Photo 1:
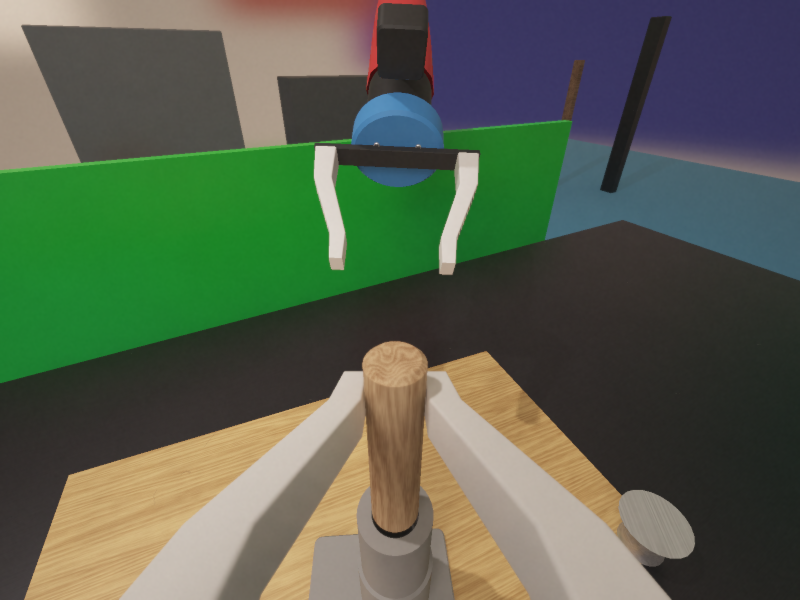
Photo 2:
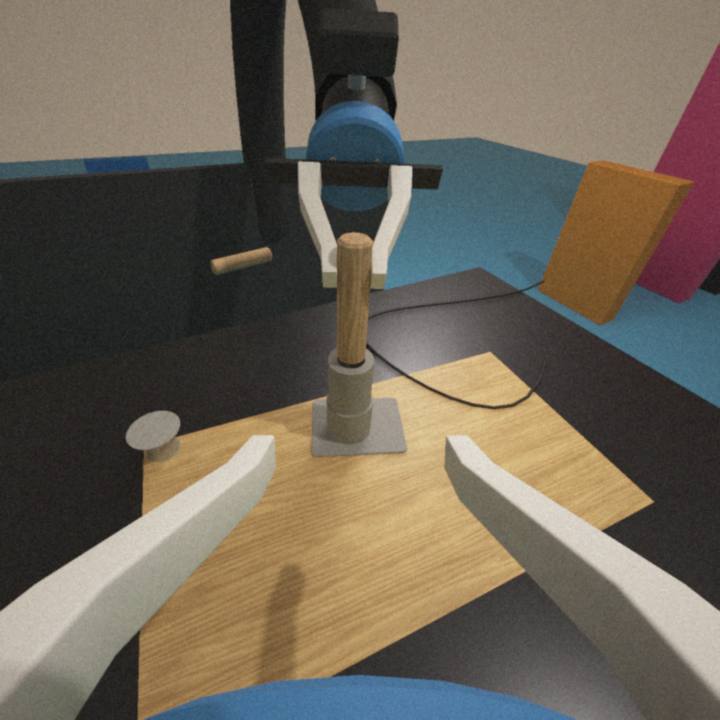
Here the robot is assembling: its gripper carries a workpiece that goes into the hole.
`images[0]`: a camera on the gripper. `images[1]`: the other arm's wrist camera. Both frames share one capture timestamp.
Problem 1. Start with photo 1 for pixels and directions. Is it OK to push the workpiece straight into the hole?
Yes. It's lined up and straight, so slide it straight in.
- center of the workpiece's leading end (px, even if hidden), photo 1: (395, 509)
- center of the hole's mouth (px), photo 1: (395, 512)
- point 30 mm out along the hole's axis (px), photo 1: (395, 475)
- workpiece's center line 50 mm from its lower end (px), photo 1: (395, 442)
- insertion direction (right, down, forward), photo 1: [0.00, 0.85, 0.53]
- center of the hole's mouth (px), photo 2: (351, 359)
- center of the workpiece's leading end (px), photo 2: (351, 356)
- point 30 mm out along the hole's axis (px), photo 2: (352, 327)
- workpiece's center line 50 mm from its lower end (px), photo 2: (353, 301)
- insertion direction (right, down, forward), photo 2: [-0.04, 0.76, 0.64]
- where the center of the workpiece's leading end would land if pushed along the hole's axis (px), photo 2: (351, 359)
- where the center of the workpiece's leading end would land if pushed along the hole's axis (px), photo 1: (395, 512)
